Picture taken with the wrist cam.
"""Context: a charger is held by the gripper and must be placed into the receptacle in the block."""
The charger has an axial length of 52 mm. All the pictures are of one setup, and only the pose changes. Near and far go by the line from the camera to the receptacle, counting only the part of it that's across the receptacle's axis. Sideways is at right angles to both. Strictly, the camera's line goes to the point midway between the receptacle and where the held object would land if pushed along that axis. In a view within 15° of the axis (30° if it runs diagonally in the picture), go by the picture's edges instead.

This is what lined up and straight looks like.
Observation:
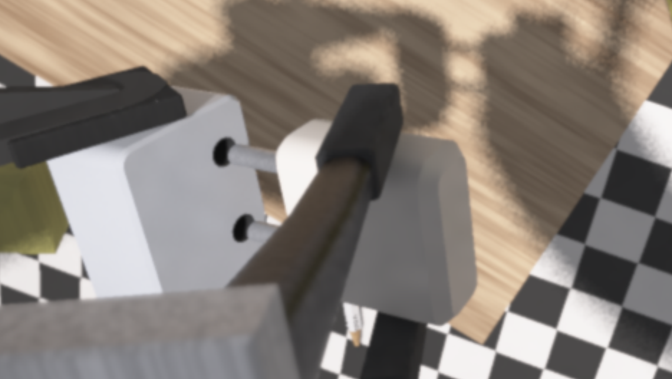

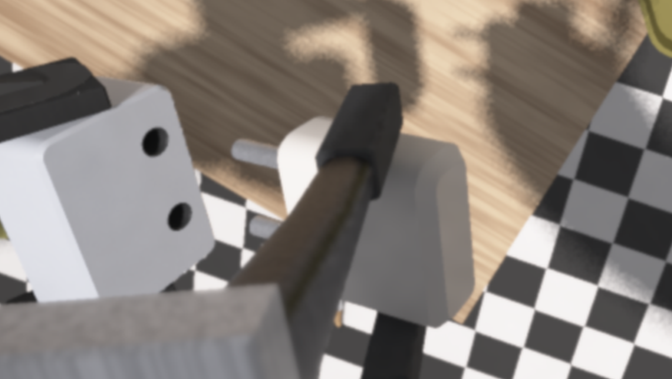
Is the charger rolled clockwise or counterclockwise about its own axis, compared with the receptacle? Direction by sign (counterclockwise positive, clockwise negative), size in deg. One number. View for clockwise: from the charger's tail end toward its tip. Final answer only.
-2

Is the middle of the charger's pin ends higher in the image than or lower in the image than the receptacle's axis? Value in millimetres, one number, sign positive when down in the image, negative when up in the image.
-2

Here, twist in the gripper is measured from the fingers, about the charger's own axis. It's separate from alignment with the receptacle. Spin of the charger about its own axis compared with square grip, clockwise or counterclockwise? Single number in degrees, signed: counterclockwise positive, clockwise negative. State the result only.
0

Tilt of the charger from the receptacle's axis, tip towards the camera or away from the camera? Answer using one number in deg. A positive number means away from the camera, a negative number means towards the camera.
1

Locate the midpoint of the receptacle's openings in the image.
(168, 180)

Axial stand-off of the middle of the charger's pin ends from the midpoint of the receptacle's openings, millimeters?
17 mm

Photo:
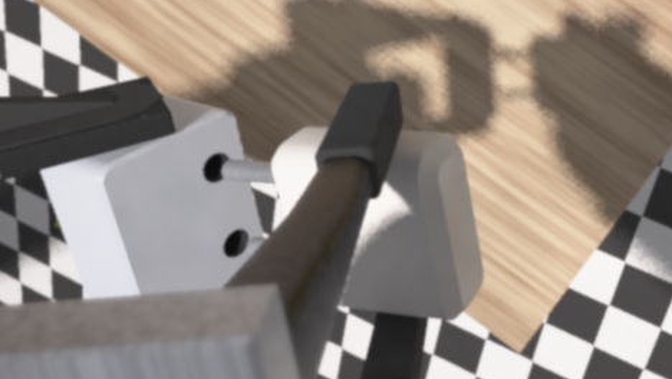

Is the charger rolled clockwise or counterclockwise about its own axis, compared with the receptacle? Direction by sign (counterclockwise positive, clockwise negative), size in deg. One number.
1

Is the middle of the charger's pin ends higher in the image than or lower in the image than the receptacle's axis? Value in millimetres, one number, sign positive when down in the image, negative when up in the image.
0

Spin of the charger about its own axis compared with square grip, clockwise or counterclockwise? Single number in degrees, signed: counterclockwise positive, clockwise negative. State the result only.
0

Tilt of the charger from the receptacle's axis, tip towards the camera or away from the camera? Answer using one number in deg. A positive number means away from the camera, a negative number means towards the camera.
-5

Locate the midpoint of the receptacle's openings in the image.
(226, 206)

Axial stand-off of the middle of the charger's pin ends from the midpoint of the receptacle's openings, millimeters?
4 mm

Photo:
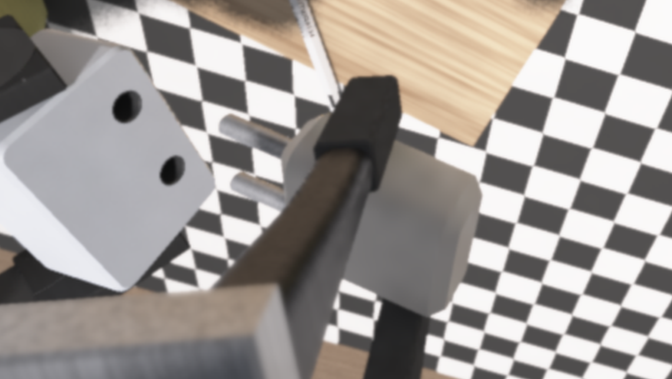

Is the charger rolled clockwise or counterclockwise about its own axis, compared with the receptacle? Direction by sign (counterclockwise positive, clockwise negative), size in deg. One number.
-3

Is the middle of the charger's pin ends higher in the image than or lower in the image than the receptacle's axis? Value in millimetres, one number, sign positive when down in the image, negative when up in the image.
-1

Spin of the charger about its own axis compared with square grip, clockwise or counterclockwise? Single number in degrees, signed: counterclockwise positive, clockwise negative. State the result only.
18

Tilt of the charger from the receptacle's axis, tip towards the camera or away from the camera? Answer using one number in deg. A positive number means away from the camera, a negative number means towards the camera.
-13

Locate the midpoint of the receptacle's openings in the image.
(151, 140)

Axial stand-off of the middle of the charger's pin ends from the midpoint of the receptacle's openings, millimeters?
13 mm

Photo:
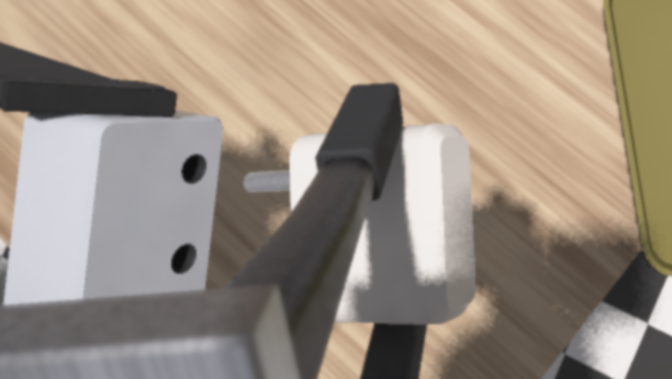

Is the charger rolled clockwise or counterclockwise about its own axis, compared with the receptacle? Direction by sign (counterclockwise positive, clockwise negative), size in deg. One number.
-2

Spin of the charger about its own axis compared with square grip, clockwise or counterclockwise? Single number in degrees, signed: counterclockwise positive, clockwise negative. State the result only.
-27

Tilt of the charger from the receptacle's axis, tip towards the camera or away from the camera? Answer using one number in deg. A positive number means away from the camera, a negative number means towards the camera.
7

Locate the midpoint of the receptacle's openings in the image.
(189, 213)

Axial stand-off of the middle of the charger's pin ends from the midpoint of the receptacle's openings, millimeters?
9 mm

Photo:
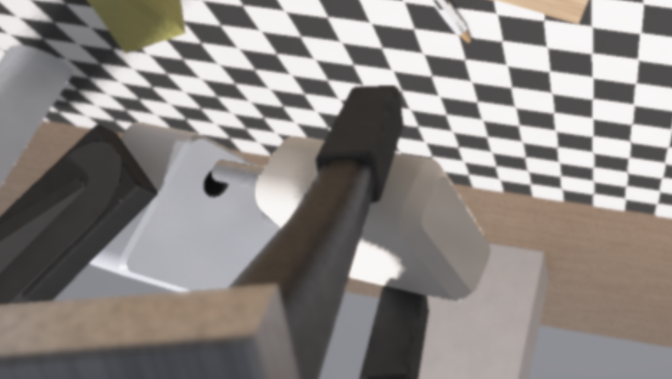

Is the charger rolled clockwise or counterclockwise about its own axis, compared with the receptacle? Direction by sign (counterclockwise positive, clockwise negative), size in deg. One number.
-11

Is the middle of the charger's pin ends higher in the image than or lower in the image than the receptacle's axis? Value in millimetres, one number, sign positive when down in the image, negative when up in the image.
-1

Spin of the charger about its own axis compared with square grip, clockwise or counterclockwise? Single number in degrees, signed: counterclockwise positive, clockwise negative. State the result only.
29

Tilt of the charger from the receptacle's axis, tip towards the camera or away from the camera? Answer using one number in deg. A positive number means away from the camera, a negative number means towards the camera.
-4

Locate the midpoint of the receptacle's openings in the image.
(247, 197)

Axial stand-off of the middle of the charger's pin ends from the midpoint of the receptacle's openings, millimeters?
4 mm
